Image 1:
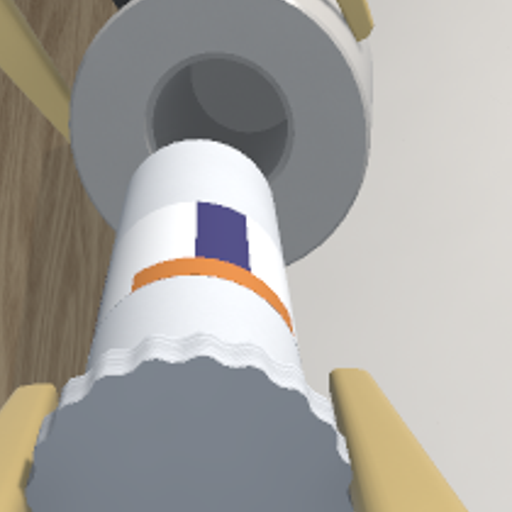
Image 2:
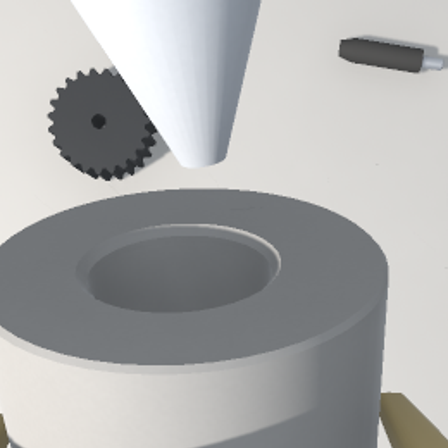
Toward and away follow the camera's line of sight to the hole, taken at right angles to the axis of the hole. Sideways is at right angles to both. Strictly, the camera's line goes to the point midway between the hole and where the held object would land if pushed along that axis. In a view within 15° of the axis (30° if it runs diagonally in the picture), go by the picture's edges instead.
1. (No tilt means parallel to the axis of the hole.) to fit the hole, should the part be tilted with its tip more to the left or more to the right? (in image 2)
left

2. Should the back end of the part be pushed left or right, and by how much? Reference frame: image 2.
Right, 7°

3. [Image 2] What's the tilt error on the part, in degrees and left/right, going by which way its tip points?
7° right

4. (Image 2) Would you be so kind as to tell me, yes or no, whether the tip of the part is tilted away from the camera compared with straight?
No

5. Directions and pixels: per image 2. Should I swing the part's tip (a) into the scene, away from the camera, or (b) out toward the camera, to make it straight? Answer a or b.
a

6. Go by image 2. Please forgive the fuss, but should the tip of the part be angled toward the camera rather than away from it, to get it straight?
No

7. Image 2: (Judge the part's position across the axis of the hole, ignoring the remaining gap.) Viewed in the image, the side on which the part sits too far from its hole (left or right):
Right

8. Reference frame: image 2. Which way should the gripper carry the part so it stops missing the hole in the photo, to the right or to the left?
It should carry it to the left.

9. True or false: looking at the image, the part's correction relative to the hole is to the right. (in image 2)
False

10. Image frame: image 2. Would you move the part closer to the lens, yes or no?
Yes

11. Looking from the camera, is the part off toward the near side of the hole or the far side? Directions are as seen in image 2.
Far side
